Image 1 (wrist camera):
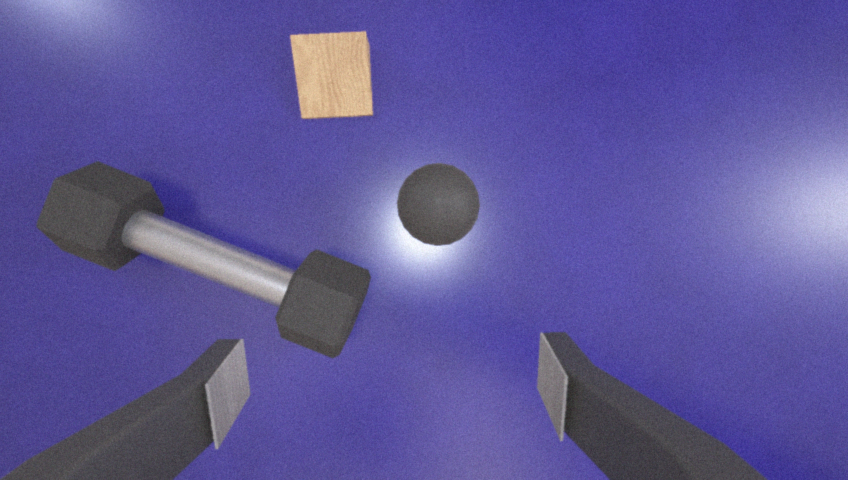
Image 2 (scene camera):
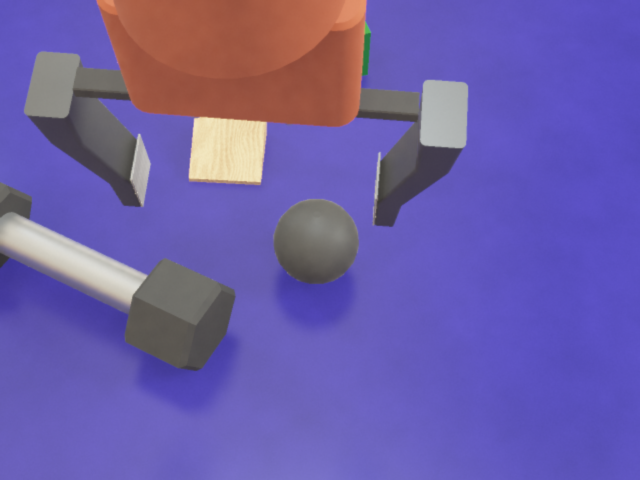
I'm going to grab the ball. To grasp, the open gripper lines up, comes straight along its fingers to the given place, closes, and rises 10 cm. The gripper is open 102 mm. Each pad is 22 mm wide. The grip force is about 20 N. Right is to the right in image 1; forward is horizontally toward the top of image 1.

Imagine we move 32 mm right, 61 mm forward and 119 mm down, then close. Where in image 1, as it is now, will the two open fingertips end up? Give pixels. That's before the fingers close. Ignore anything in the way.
(372, 211) and (540, 208)

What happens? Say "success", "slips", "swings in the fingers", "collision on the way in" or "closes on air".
success
